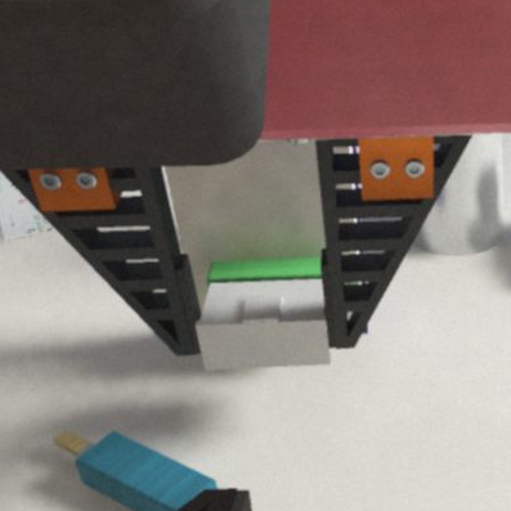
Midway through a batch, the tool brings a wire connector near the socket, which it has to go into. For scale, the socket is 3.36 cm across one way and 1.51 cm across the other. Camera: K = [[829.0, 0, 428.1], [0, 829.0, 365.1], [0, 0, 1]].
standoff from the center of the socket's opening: 7 mm

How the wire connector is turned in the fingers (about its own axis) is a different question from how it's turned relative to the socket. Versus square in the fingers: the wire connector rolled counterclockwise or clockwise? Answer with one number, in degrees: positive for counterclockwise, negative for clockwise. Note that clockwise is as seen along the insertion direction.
0
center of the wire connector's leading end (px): (271, 301)
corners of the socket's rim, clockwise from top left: (211, 282), (325, 277), (329, 319), (219, 324)
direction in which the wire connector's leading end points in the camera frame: [-0.06, -0.61, 0.79]
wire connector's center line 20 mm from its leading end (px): (265, 342)

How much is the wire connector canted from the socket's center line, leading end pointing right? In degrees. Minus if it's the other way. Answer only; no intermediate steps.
0

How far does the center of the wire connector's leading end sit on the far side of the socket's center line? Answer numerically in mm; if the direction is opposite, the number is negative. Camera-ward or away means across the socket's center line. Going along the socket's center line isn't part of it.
-4

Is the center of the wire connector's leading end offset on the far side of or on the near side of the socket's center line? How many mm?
near side, 4 mm

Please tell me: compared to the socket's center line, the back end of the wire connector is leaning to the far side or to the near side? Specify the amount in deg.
0°
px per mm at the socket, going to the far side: 2.8
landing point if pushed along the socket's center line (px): (273, 289)
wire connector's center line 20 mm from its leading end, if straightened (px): (264, 342)

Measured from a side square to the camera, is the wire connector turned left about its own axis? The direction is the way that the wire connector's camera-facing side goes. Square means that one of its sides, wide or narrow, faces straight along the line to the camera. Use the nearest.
yes

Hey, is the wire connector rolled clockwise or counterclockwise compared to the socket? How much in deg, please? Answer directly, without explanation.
0°
